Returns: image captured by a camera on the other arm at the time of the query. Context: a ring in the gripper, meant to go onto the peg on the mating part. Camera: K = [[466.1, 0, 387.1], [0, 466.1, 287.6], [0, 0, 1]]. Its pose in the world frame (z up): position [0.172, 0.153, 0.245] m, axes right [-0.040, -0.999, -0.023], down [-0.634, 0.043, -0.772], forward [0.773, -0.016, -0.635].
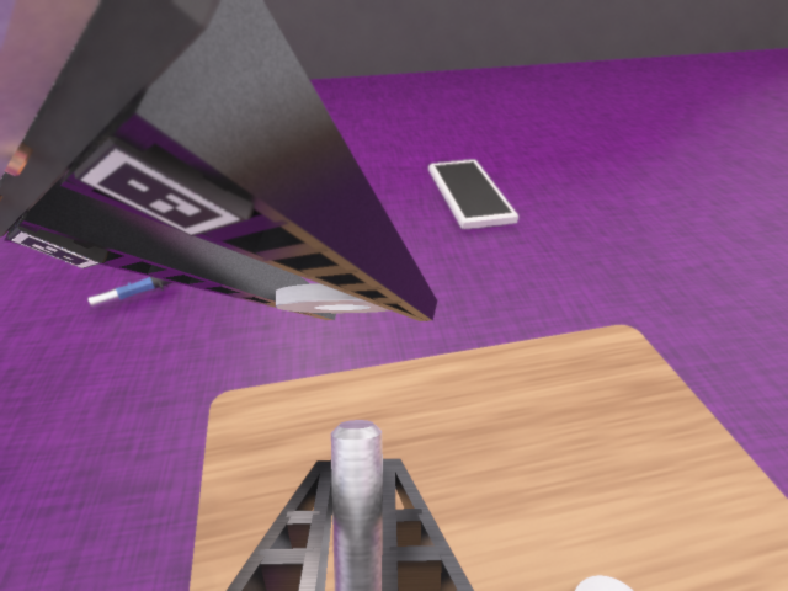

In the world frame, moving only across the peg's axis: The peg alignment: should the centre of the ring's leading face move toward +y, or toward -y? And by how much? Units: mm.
-y, 3 mm
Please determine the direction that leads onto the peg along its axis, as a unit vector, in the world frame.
[-0.66, 0.02, -0.75]
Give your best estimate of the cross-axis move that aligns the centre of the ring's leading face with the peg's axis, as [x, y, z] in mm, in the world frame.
[-2.5, -3.0, 2.1]
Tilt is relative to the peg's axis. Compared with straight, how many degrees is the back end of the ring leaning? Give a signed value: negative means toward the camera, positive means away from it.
+6°
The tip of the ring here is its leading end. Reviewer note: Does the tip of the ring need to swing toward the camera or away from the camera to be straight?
The tip needs to swing 6° away from the camera.
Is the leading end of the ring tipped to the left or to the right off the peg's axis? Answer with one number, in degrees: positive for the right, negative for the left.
-1
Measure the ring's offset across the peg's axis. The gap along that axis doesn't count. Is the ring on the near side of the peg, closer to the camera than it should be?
No
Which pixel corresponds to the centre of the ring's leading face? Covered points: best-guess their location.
(342, 307)
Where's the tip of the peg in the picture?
(356, 424)
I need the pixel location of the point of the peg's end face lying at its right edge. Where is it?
(373, 423)
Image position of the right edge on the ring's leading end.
(407, 307)
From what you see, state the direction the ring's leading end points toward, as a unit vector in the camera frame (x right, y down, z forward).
[0.02, 0.99, -0.14]
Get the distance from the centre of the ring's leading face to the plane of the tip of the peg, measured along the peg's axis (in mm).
30 mm
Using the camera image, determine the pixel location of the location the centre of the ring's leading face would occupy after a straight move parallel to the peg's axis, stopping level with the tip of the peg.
(345, 421)
